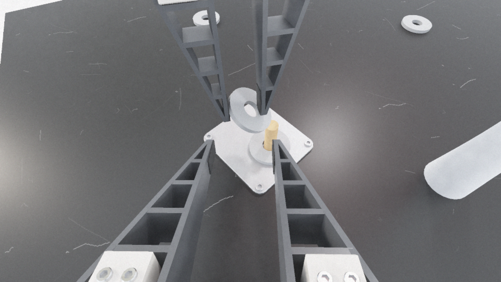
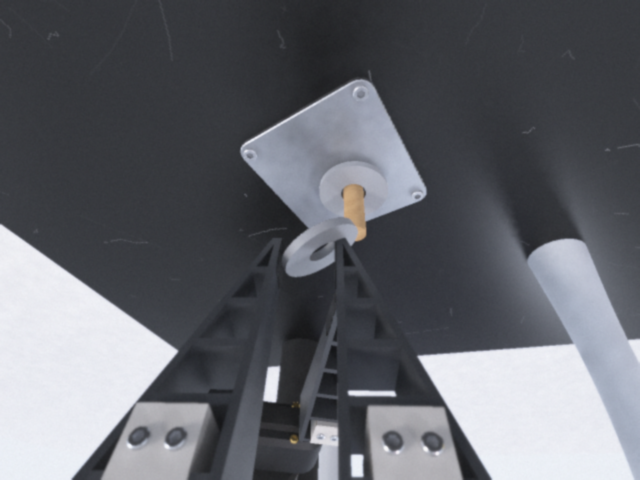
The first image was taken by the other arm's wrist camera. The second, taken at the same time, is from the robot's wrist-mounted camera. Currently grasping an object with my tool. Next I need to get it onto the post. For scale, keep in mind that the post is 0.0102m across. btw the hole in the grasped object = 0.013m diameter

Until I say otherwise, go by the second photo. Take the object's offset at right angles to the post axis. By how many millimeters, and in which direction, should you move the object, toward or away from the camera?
7.2 mm away from the camera
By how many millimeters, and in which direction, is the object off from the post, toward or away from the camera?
7.2 mm toward the camera
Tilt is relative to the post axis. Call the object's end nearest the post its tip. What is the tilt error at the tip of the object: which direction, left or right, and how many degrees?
Left, 31°
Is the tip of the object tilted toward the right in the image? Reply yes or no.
no
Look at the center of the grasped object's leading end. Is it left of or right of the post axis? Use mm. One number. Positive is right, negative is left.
-16.6
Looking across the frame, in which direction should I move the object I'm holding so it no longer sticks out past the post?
To the right.
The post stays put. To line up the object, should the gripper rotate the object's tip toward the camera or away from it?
Rotate the tip 14° away from the camera.
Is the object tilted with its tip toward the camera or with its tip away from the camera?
It's tilted 14° with its tip toward the camera.
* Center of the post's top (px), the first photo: [272, 125]
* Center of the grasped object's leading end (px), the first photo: [248, 111]
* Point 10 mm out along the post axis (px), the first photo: [273, 116]
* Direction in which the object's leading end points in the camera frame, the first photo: [-0.55, 0.39, 0.74]
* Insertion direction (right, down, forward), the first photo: [0.01, 0.55, 0.84]
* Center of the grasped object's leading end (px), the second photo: [318, 244]
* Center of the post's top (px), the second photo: [355, 233]
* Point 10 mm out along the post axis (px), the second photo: [355, 250]
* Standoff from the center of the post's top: 12.5 mm
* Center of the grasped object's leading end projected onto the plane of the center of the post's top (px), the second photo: [319, 223]
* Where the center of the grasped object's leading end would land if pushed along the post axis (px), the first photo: [248, 121]
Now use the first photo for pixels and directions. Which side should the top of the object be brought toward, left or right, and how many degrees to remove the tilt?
Left, 34°
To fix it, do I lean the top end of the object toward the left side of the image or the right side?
Left side
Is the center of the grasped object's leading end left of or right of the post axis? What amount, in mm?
18.0 mm left
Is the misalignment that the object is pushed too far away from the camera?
Yes
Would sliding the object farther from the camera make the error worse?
Yes
